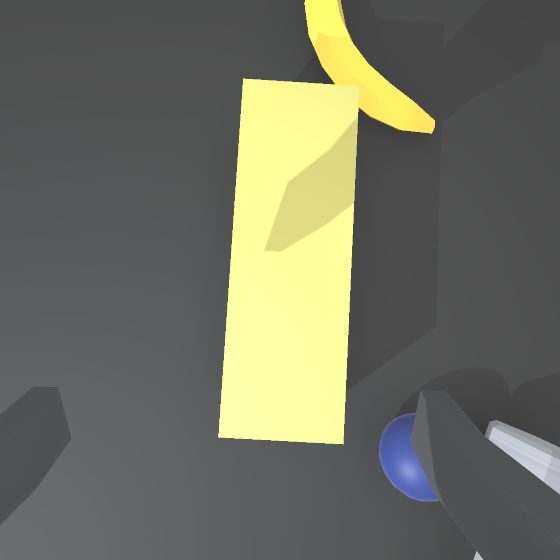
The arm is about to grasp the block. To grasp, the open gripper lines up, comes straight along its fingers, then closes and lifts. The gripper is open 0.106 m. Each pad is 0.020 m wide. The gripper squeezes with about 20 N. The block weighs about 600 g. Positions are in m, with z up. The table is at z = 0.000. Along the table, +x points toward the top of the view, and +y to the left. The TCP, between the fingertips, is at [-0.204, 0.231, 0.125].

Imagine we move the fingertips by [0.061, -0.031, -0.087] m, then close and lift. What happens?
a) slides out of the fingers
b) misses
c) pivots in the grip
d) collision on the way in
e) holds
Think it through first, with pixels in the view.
Open fingertips: [218, 255] and [404, 257]
Their height above the table: 0.038 m
Way in: clear.
The fingers overlap it by 0.031 m from their tips.
Width at the pads: 0.059 m
Once gripped, the pads press on it head-on.
Weight: about 600 g
Center of mass: [289, 262]
The pads can hold that.
Answer: e

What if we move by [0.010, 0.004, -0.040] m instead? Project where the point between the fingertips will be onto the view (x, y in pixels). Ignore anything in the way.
[240, 360]
